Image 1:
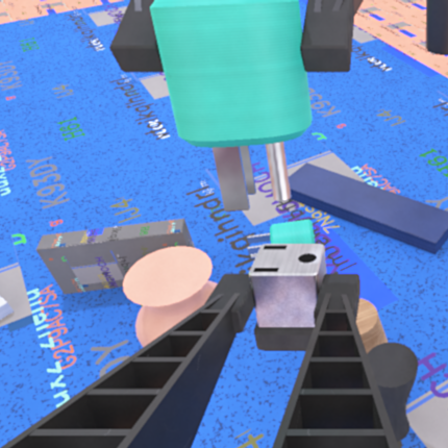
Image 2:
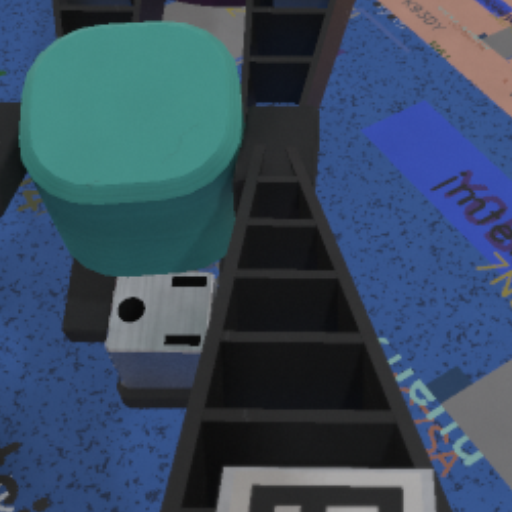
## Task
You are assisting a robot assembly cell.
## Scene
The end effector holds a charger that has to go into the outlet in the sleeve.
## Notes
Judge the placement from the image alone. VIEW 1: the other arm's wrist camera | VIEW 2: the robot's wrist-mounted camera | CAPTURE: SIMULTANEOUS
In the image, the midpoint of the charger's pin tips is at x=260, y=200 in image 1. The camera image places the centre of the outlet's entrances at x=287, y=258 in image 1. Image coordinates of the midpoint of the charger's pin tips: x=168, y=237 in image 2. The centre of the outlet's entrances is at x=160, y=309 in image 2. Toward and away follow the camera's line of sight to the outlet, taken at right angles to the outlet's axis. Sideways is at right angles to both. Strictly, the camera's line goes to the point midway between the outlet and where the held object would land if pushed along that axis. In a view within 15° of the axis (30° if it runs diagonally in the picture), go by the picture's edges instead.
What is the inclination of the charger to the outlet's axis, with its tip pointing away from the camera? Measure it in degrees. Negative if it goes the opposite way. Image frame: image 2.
6
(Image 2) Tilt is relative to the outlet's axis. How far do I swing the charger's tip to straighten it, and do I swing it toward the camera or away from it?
6°, toward the camera
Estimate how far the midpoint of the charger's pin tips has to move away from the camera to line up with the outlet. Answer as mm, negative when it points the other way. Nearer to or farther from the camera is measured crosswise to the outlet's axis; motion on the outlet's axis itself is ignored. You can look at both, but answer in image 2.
-3.0
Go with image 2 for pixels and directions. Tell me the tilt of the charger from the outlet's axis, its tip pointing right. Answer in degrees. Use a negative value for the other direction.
0
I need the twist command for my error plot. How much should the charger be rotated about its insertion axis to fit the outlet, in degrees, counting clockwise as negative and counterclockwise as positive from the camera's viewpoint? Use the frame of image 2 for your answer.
-7°
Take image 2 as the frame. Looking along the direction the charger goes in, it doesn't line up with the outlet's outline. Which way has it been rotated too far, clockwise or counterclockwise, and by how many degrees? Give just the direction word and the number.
counterclockwise 7
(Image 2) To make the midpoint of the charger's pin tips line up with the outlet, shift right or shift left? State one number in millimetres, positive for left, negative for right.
5.7
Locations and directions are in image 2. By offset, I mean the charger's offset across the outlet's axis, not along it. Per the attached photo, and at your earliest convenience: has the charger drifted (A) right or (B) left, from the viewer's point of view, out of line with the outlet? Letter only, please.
A
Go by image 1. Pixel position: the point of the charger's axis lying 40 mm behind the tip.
x=234, y=43
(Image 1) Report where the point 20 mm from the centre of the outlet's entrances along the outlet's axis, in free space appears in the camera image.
x=279, y=197
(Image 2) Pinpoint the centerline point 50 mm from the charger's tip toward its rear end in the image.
x=130, y=102
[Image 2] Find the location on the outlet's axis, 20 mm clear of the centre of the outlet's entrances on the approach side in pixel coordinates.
x=144, y=263
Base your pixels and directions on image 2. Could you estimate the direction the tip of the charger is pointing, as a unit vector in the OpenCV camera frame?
[-0.04, 0.51, 0.86]
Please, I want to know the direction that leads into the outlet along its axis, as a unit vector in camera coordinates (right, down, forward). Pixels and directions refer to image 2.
[-0.01, 0.59, 0.81]
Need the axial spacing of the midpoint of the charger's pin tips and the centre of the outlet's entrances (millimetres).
21.3 mm
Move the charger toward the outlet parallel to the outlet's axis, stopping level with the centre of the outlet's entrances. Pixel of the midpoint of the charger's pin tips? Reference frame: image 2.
x=183, y=287
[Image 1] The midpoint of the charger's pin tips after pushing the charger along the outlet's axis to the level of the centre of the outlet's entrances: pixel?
x=270, y=266
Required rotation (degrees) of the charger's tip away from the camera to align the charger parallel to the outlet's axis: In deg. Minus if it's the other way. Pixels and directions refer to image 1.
6
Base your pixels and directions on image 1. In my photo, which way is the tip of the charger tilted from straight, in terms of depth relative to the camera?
Toward the camera
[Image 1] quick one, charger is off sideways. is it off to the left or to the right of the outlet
to the left
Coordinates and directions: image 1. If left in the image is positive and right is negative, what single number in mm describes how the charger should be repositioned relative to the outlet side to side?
-5.2 mm
